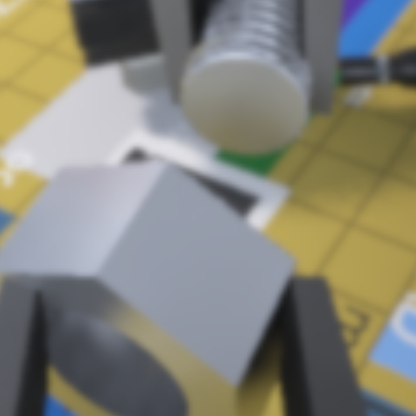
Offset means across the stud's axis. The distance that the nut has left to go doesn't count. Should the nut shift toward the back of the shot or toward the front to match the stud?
Toward the front

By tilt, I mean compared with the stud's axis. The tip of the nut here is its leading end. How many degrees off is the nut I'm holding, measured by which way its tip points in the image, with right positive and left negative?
15°

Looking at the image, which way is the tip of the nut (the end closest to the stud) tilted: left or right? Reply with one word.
right

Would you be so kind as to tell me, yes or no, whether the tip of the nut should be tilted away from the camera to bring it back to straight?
Yes

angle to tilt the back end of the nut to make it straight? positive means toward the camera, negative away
+10°

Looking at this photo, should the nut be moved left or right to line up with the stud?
It should be moved right.
